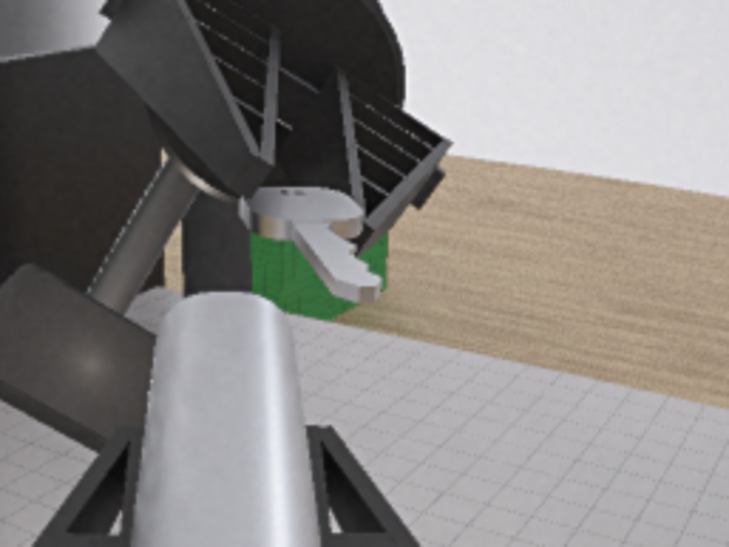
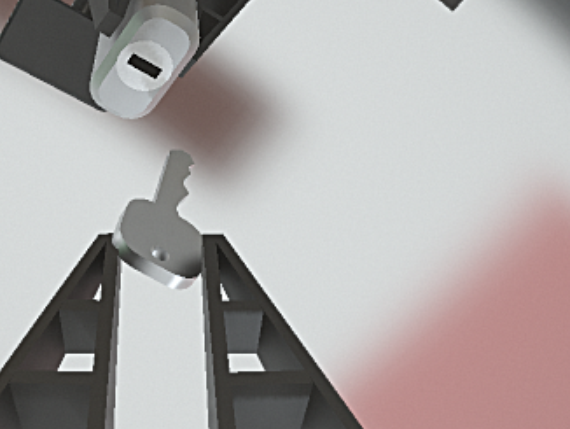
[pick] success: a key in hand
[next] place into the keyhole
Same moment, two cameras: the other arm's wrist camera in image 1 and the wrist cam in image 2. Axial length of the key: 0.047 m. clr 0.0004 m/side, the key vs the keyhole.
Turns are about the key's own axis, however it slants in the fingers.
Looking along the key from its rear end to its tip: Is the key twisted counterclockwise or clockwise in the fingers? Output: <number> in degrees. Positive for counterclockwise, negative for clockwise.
-29
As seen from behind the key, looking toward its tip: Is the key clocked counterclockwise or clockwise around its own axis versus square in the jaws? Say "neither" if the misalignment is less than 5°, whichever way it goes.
clockwise
